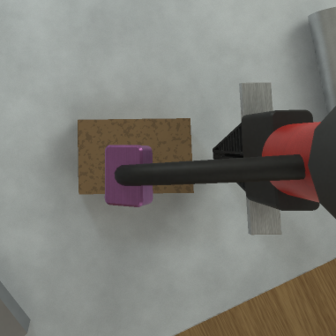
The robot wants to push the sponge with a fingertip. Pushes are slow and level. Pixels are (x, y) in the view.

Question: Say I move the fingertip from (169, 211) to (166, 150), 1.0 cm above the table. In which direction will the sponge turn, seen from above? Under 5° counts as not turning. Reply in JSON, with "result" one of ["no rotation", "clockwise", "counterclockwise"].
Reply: {"result": "counterclockwise"}

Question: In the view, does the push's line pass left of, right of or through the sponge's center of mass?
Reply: Right of it

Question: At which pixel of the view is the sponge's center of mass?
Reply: (132, 155)
